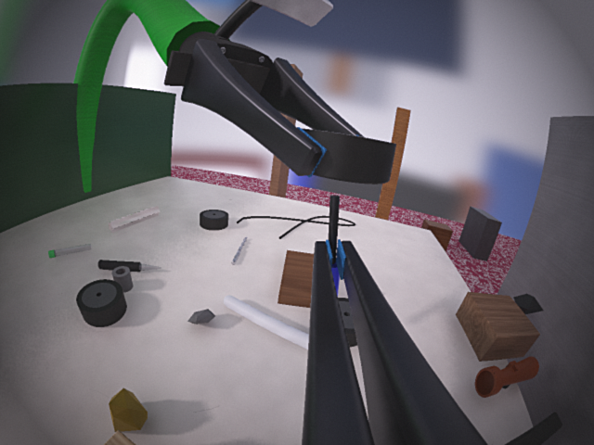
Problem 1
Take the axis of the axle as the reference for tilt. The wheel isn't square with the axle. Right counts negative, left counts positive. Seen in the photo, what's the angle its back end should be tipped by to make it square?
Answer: 6.7°

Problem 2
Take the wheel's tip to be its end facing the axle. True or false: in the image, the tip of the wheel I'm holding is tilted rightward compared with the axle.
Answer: False

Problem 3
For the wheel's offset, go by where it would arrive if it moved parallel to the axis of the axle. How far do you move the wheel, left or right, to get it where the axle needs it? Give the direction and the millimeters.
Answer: 2.4 mm left

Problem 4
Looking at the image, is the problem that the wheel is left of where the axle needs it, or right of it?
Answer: It's right of it.

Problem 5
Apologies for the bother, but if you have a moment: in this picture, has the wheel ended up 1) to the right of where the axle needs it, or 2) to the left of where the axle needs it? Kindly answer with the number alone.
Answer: 1

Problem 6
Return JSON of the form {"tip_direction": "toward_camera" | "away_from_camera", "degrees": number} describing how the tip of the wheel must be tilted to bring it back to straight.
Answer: {"tip_direction": "toward_camera", "degrees": 2.8}

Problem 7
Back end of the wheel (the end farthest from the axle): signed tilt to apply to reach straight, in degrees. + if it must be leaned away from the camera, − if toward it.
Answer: 2.8°

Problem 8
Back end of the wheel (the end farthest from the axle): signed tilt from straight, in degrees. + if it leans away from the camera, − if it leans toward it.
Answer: -2.8°
